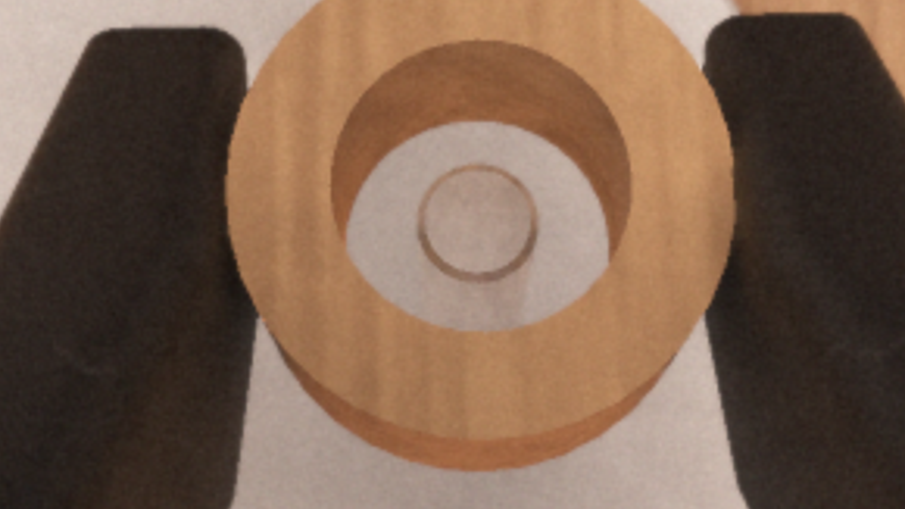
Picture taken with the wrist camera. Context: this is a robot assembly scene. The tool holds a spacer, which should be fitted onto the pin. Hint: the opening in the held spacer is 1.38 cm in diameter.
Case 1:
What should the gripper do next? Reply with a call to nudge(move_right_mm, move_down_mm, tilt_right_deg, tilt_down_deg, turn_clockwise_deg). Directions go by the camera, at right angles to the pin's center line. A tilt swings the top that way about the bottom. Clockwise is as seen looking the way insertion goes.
nudge(0.1, -1.8, 0, 0, 0)
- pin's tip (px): (477, 220)
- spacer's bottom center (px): (477, 246)
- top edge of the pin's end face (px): (477, 170)
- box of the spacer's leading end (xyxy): [257, 39, 698, 471]
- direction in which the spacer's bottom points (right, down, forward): [0.00, 0.31, 0.95]
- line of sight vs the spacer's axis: 13 degrees
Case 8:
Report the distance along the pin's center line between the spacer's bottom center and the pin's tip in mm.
Can't tell exactly when looking along the axis: about 0 to 6 mm. A side view would settle it.
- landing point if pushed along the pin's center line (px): (476, 253)
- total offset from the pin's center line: 1.8 mm
